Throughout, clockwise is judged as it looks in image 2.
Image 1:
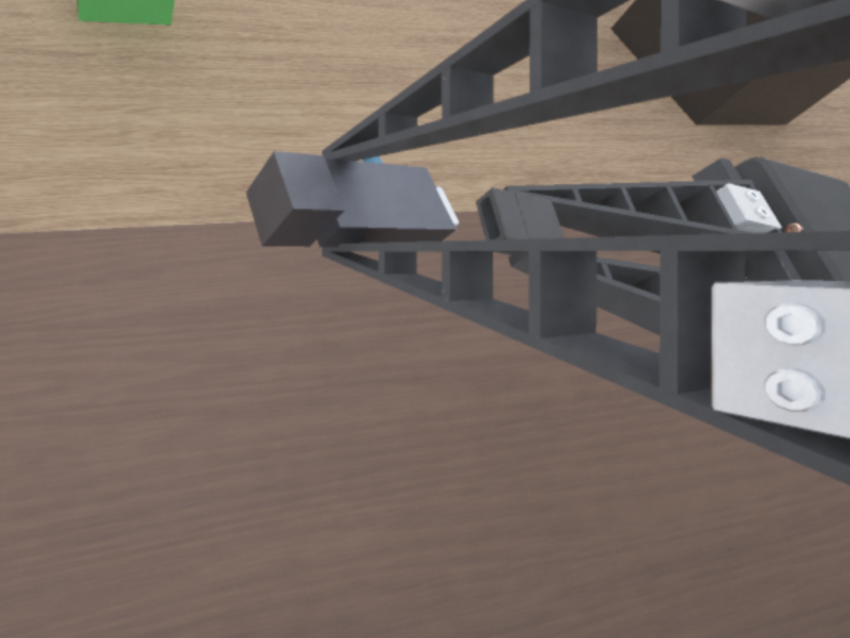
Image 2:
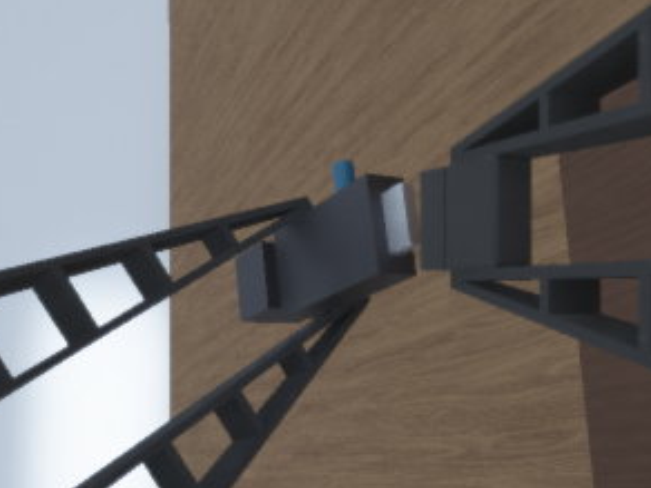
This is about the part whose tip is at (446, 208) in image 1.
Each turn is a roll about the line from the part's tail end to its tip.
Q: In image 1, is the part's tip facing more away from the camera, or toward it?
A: Away

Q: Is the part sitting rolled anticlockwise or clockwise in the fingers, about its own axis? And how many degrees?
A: 31 deg clockwise
